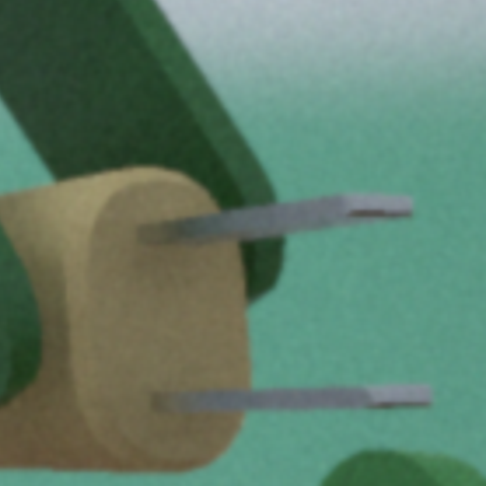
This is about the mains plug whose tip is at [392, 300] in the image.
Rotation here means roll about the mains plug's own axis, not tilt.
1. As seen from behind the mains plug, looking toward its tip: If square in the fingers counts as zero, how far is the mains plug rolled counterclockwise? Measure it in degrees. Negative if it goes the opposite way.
17
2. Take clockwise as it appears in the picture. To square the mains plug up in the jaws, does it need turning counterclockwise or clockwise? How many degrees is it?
17° counterclockwise
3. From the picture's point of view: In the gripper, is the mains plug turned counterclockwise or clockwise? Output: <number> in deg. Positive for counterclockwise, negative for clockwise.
-17
